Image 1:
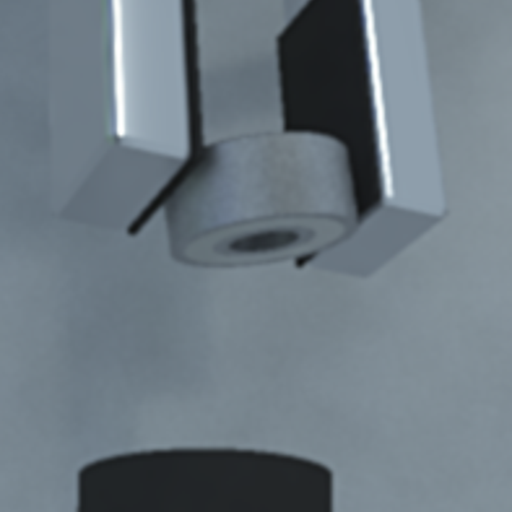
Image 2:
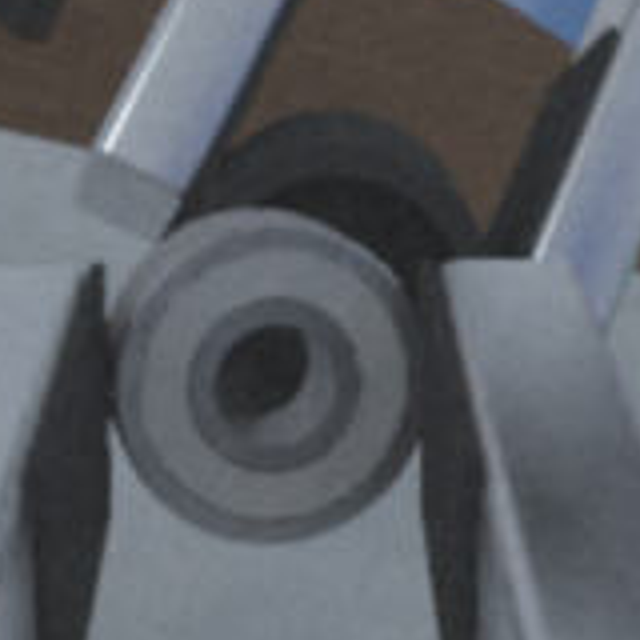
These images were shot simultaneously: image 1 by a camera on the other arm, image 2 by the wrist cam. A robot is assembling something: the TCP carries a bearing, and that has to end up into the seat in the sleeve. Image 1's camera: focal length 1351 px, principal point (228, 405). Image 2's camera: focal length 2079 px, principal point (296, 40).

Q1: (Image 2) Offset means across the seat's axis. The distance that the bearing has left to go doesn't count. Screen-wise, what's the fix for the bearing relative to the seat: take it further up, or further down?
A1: Take it further down on the screen.

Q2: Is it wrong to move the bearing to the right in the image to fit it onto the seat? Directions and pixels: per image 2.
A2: No

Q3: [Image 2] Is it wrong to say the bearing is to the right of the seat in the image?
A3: Yes

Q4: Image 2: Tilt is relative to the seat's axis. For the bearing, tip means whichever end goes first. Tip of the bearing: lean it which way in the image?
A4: Right

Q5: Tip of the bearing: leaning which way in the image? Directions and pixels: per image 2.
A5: Left

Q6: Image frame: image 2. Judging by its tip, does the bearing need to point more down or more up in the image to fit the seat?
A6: up
